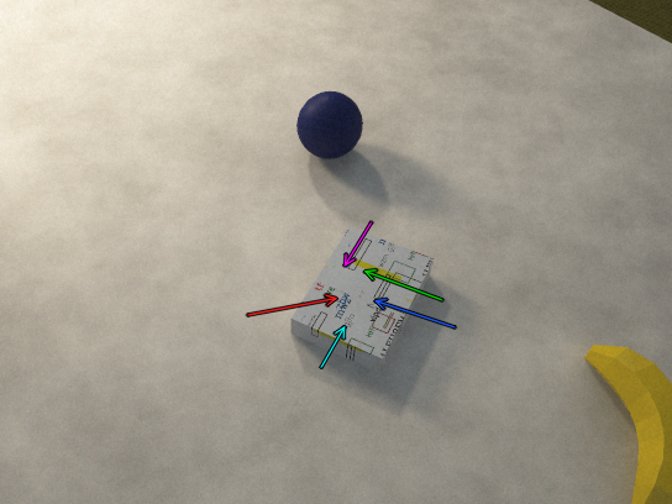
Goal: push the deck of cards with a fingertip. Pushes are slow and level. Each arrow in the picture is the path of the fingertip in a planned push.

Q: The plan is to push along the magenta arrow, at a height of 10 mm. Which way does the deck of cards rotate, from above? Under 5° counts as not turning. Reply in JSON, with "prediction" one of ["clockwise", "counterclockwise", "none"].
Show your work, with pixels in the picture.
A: The push goes from [371, 222] to [345, 265].
In the picture, it goes mostly down.
The center of mass is at [363, 295].
The push's line passes left of the center of mass.
Pushing down, left of the center of mass, turns it counterclockwise.
Answer: {"prediction": "counterclockwise"}
